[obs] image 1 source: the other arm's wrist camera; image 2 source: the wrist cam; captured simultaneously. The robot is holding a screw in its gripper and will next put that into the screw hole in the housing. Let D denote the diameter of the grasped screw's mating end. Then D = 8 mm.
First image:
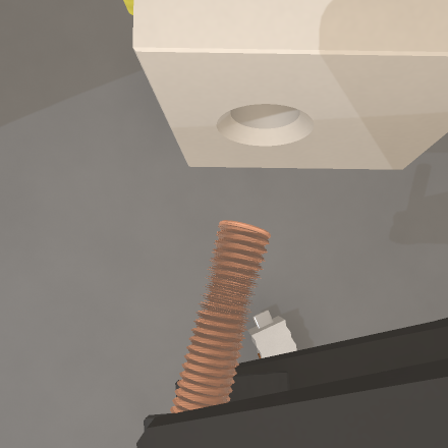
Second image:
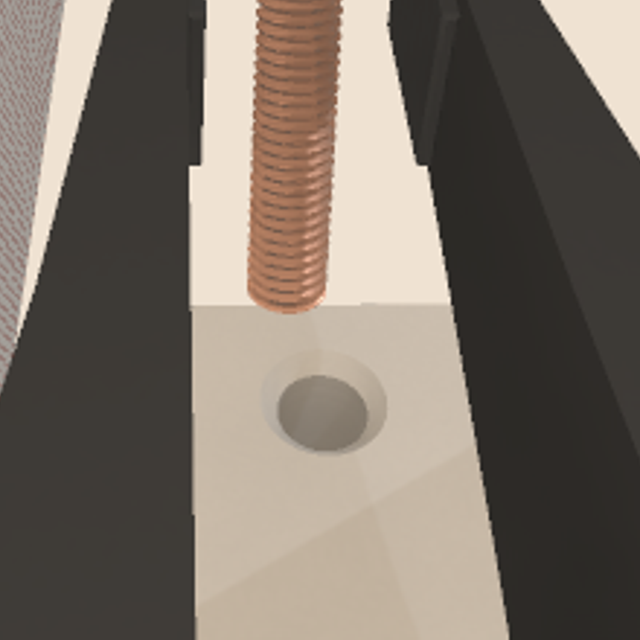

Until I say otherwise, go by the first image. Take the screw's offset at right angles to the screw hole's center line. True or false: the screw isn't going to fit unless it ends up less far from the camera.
True
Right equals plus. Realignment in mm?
2.5 mm
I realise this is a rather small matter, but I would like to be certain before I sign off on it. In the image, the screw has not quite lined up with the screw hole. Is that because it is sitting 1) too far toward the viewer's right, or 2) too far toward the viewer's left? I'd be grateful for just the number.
2
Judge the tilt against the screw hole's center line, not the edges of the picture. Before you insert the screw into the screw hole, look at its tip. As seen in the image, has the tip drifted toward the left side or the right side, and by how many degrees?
The right side, 13 degrees
